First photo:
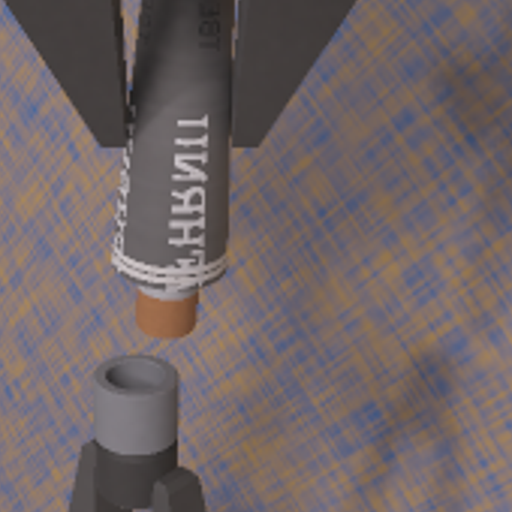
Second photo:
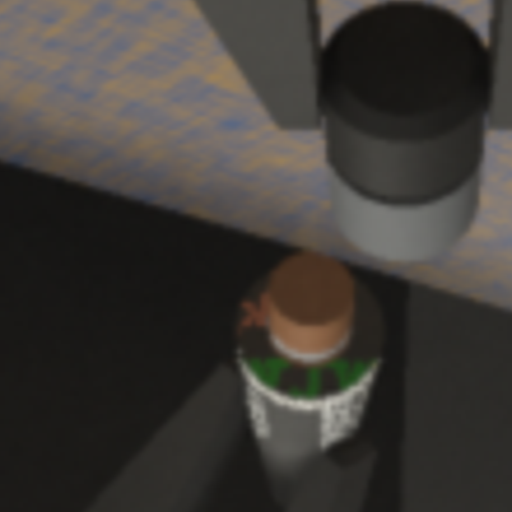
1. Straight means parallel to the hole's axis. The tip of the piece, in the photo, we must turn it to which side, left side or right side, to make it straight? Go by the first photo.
right

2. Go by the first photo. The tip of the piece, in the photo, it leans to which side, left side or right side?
left

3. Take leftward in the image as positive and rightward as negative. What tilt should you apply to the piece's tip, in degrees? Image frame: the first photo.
-3°

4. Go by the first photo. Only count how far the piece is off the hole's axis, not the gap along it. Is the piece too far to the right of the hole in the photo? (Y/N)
Y

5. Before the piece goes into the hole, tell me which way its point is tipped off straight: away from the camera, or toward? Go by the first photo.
Away

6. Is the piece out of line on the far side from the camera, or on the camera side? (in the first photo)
On the camera side, 9 mm.

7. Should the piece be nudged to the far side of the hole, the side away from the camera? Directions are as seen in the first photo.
Yes

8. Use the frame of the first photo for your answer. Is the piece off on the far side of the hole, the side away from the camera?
No
